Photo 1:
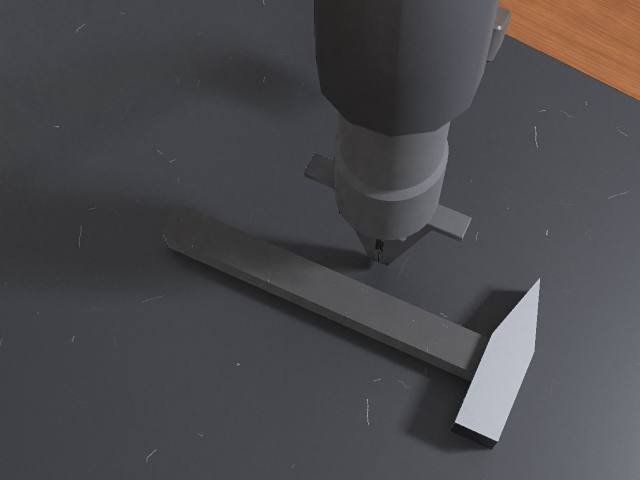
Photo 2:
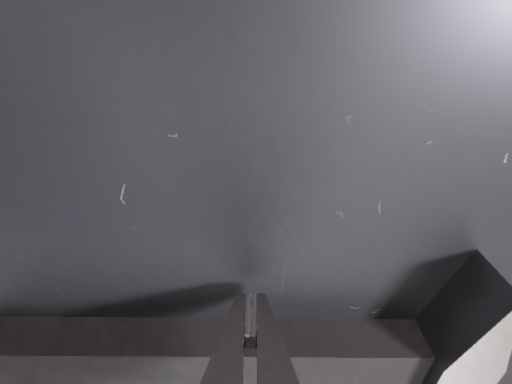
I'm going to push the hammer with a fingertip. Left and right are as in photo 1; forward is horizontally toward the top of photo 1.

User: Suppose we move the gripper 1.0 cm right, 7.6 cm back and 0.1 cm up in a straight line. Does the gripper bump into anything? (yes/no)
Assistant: yes
